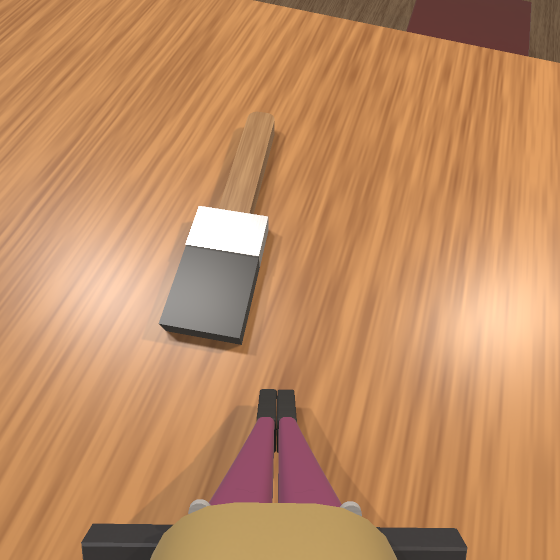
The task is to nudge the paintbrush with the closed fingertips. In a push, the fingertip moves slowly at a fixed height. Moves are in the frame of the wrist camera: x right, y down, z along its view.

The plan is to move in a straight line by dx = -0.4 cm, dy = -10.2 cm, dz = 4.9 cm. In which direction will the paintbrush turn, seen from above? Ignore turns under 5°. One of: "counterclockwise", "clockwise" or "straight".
straight

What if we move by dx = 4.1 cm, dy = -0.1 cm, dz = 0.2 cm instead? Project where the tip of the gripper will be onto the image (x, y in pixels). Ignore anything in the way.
(367, 401)

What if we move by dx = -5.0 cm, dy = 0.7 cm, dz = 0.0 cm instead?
(164, 420)
